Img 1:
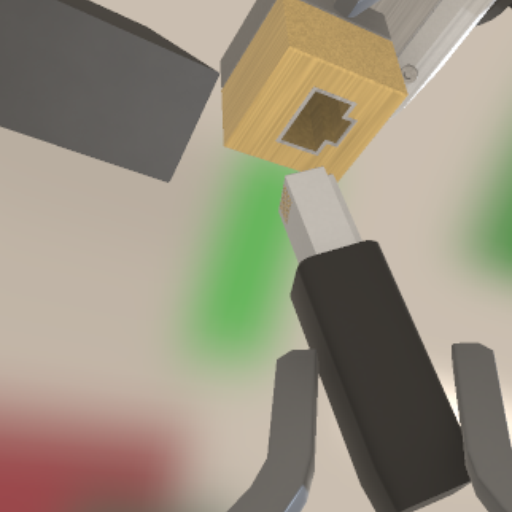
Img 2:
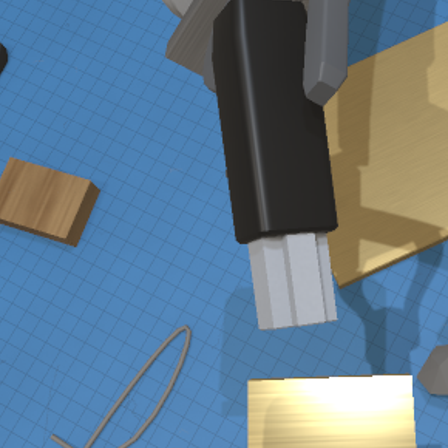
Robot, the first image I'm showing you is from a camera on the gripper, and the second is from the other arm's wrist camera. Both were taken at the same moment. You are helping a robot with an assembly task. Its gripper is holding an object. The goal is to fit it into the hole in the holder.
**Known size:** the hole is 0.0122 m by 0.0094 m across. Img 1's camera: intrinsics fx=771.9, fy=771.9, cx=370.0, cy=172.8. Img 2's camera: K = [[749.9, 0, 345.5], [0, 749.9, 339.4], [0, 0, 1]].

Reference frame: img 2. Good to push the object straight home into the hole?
Not yet. Swing the object's tail end 6° right and 19° to the far side, pivoting on its tip. Twist it 26° clockwise, as seen from its tail end. Shift the object 0.0050 m right and 0.0018 m to the near side. Then push it straight in.
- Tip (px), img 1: [299, 188]
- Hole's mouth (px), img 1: [315, 122]
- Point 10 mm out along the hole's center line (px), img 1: [322, 162]
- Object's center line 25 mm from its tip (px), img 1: [355, 324]
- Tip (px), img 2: [298, 325]
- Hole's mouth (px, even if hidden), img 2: [330, 392]
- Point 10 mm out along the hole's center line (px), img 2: [328, 333]
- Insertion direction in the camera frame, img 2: [0.04, 0.96, -0.29]
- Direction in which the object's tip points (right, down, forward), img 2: [0.12, 0.99, 0.05]
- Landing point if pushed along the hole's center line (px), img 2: [299, 396]
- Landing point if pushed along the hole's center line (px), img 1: [293, 138]
